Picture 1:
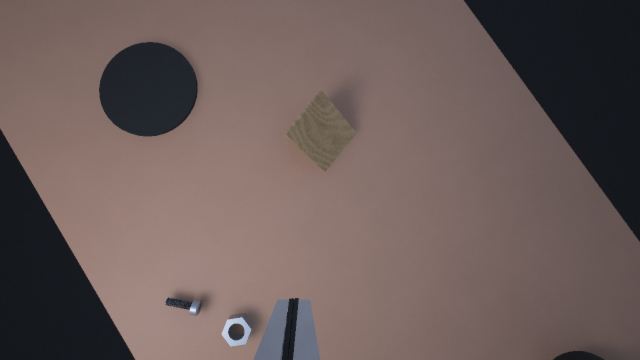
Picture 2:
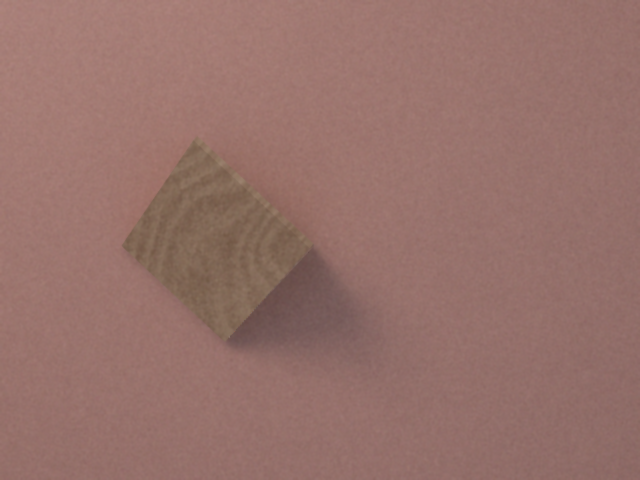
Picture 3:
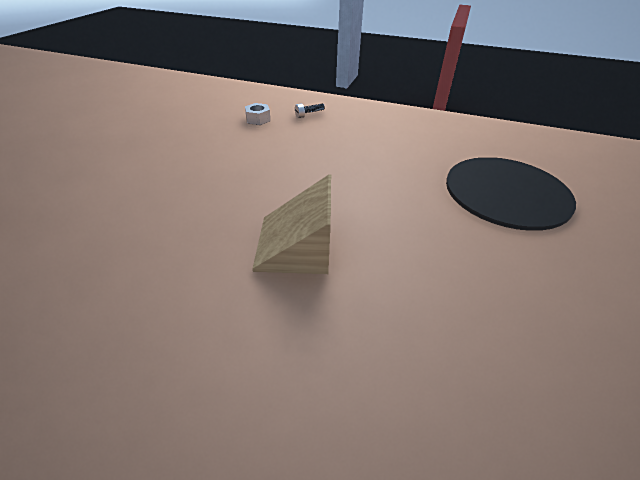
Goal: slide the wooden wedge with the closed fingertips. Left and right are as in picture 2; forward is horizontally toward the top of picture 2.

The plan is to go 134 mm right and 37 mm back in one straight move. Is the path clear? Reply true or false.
true
